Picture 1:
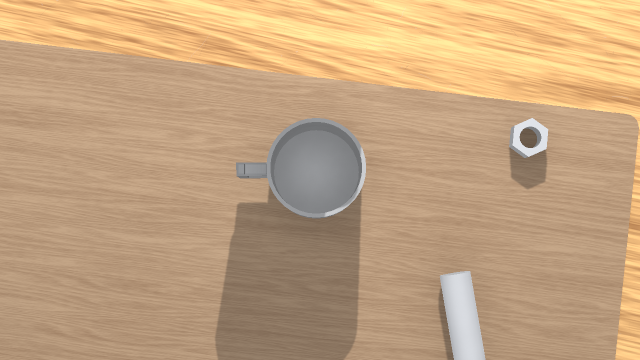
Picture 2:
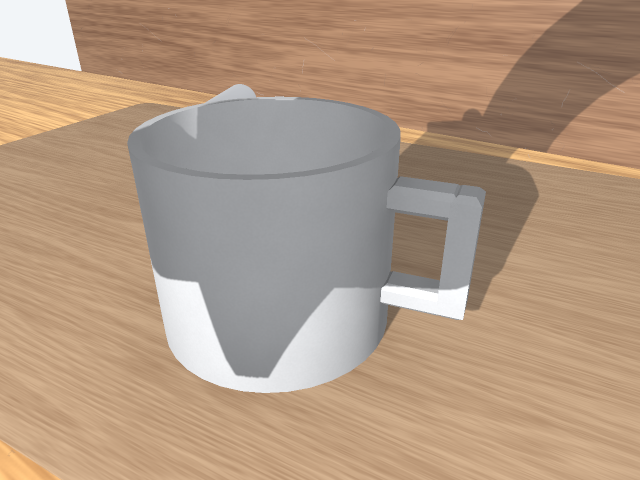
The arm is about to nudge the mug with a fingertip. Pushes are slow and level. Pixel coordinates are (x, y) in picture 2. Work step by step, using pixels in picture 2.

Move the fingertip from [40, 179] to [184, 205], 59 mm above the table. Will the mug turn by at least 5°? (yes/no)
Center of mass: [287, 248]
Looking along the push, its line passes 32 mm right of the center of mass.
Pushing on the right turns it counterclockwise.
Answer: yes
